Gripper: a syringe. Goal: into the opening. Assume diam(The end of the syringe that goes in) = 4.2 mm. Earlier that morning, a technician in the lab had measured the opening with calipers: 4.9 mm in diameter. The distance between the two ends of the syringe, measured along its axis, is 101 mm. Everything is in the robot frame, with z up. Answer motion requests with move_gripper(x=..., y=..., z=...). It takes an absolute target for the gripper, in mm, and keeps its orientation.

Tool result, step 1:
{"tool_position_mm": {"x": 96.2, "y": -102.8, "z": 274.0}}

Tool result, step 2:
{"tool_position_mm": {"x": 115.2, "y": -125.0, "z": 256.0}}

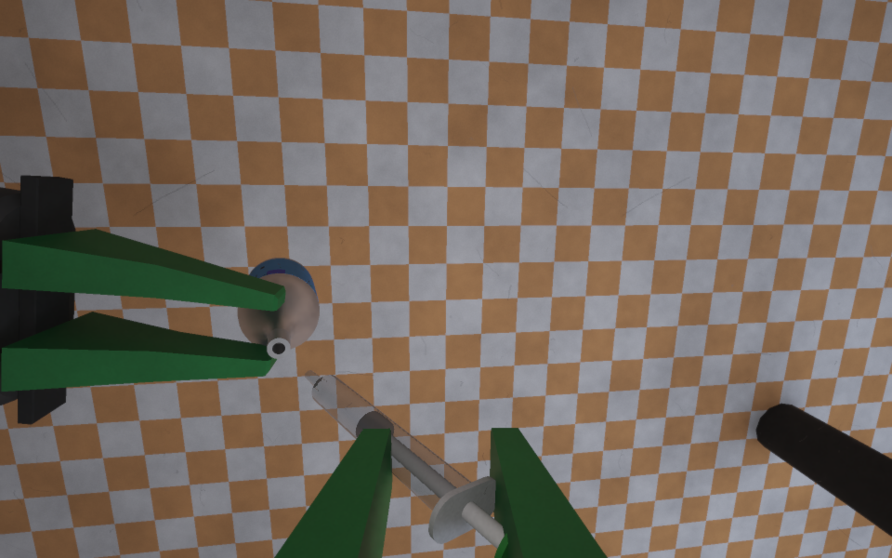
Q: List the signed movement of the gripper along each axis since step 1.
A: {"x": 19.0, "y": -22.2, "z": -18.0}
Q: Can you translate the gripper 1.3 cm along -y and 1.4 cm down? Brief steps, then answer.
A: Now at {"x": 115.2, "y": -125.0, "z": 256.0}
Move by {"x": 0.0, "y": -13.0, "z": -14.0}
x: 115.2 + 0.0 = 115.2
y: -125.0 - 13.0 = -138.0
z: 256.0 - 14.0 = 242.0
Final answer: move_gripper(x=115.2, y=-138.0, z=242.0)
